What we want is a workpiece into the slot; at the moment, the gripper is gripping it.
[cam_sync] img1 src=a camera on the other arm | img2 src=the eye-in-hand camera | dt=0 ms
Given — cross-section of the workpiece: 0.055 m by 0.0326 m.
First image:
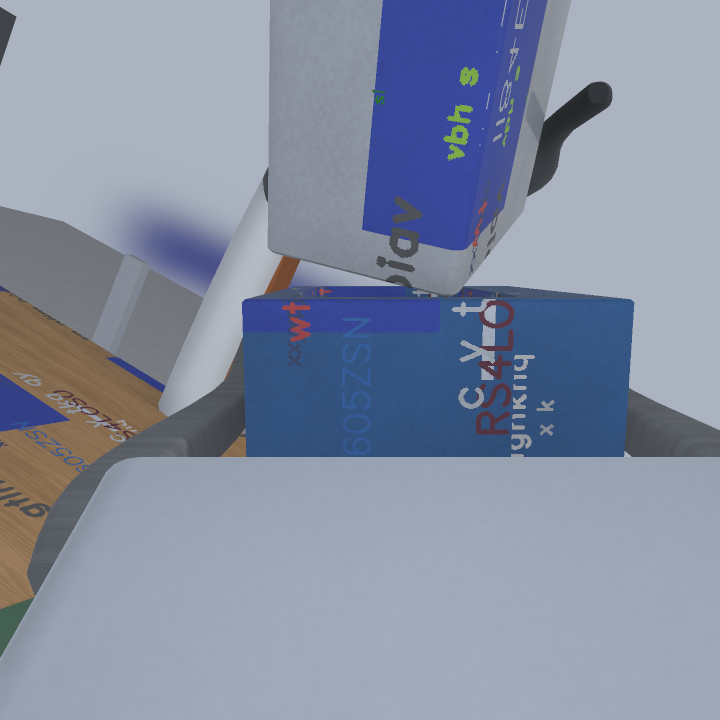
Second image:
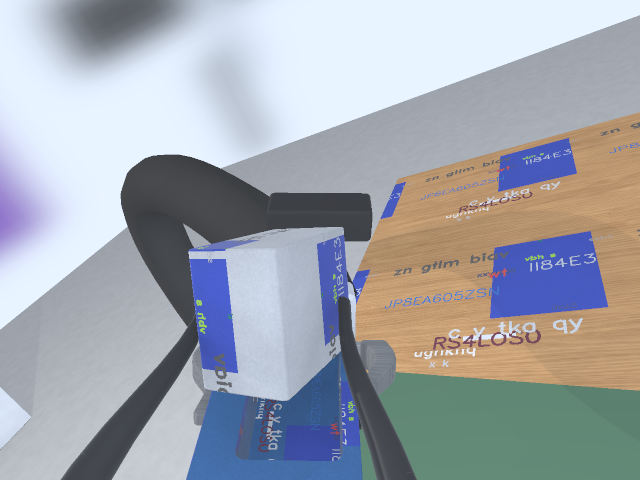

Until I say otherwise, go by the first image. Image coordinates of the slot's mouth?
[395, 290]
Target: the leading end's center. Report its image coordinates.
[412, 228]
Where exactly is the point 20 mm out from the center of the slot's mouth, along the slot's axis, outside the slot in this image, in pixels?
[396, 186]
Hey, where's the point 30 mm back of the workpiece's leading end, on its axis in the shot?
[436, 53]
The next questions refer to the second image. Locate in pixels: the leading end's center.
[285, 362]
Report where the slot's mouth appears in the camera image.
[294, 390]
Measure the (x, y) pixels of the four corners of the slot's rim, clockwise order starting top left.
[258, 337], [339, 338], [343, 461], [233, 459]
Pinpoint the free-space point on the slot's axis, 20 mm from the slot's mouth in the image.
[292, 350]
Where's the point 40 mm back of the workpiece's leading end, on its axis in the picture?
[275, 255]
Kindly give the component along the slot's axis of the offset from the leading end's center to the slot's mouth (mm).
11.9 mm
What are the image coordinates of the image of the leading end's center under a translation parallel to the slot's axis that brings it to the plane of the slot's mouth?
[286, 385]
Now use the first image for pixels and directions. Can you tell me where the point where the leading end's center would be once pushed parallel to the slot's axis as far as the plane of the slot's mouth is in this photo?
[412, 291]
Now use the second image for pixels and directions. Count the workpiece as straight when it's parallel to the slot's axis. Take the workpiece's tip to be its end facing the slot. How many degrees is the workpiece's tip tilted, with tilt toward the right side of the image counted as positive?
3°
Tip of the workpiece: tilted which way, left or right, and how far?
3° to the right
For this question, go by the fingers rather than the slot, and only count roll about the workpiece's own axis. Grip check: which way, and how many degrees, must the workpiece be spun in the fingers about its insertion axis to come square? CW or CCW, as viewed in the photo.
CCW 26°
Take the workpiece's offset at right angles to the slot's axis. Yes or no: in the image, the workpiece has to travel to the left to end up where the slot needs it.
No
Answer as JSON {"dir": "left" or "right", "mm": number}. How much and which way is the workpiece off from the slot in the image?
{"dir": "left", "mm": 2.8}
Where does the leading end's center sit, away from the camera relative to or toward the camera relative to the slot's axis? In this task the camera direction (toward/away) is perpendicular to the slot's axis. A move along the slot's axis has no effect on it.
Away
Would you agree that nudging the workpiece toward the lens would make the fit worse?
No
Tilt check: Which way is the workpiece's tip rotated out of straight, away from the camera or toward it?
The tip is rotated 23° toward the camera.
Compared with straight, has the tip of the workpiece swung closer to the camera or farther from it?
closer
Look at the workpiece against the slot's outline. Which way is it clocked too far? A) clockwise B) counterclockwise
A
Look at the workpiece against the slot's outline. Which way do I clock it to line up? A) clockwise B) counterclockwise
B
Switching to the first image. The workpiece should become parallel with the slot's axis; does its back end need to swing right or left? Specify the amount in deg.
Left, 7°
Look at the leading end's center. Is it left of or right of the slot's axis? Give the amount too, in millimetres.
Right, 3.2 mm
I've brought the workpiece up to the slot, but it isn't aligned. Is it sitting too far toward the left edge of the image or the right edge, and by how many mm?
The right edge, 3.2 mm
